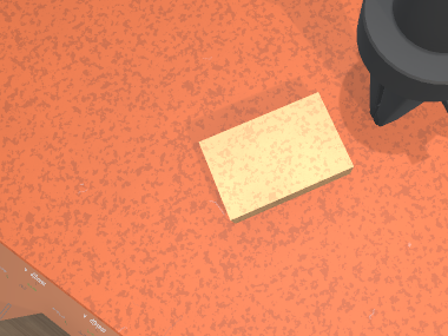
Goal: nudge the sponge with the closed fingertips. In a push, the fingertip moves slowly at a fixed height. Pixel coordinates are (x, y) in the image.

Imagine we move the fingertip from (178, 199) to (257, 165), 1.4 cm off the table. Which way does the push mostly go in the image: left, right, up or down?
right

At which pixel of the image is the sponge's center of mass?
(276, 158)

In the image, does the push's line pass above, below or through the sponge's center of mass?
Through it

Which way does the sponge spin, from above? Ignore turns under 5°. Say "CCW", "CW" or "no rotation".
no rotation
